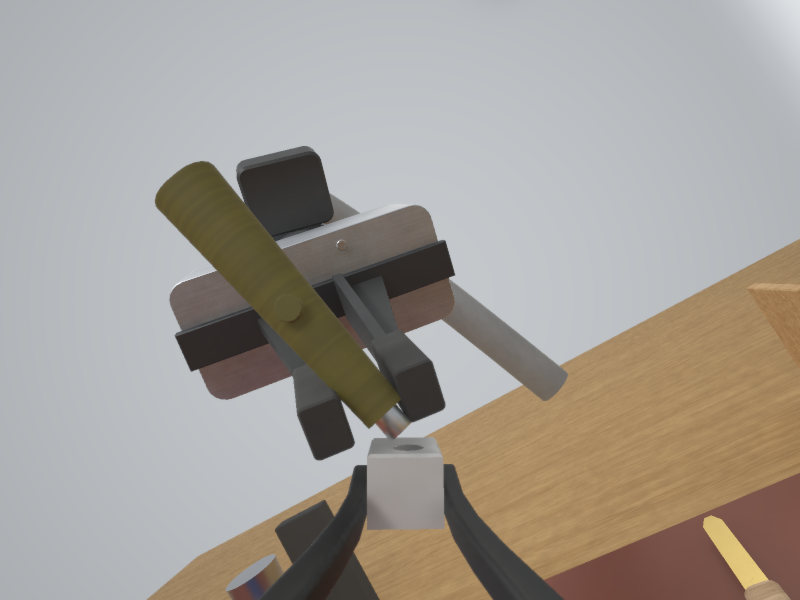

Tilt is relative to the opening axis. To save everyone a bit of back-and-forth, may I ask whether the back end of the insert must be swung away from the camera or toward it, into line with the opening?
Toward
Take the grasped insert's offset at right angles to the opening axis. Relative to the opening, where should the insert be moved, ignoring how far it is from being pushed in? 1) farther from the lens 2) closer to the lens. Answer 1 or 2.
1
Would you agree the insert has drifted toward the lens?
Yes
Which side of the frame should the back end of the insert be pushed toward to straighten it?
Right
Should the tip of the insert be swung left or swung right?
It should be swung left.
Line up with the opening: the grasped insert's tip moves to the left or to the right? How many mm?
Right, 1 mm
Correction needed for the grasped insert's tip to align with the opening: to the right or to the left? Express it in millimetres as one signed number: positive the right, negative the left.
1
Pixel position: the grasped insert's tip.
(401, 431)
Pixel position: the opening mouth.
(408, 447)
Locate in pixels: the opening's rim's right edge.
(423, 447)
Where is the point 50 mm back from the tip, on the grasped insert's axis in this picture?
(259, 270)
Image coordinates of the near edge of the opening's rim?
(408, 450)
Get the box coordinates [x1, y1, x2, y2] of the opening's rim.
[393, 444, 423, 450]
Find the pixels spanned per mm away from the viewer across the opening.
0.8
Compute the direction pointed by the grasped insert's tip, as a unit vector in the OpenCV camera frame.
[0.67, 0.73, -0.15]
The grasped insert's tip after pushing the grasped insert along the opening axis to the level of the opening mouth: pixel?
(401, 455)
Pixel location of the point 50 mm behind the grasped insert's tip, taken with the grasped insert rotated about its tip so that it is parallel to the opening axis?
(398, 210)
